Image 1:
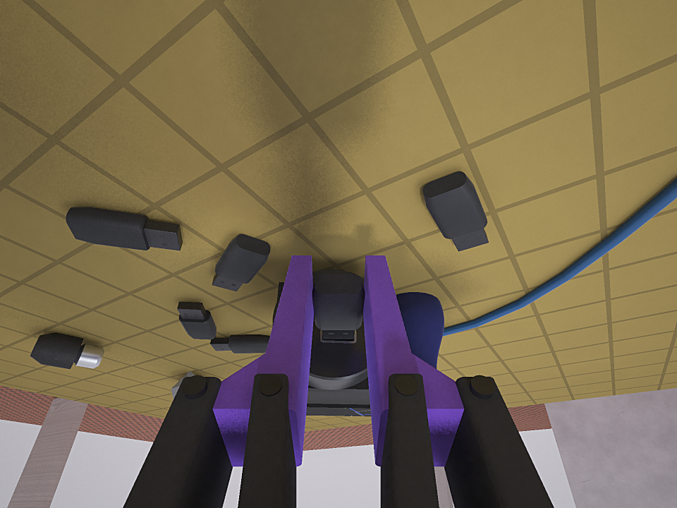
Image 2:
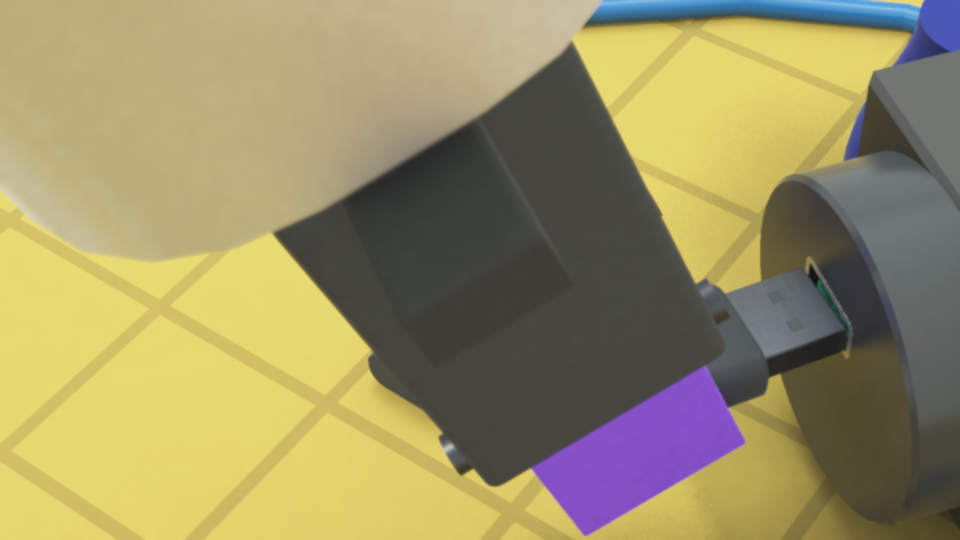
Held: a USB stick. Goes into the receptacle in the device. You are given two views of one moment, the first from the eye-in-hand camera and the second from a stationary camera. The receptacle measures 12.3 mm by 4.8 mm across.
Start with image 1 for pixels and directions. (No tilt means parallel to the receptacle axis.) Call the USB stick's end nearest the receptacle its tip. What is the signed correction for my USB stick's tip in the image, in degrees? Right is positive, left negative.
-5°

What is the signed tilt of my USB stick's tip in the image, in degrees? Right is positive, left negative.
5°

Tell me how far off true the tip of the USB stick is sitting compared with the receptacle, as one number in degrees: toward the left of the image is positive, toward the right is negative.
-5°
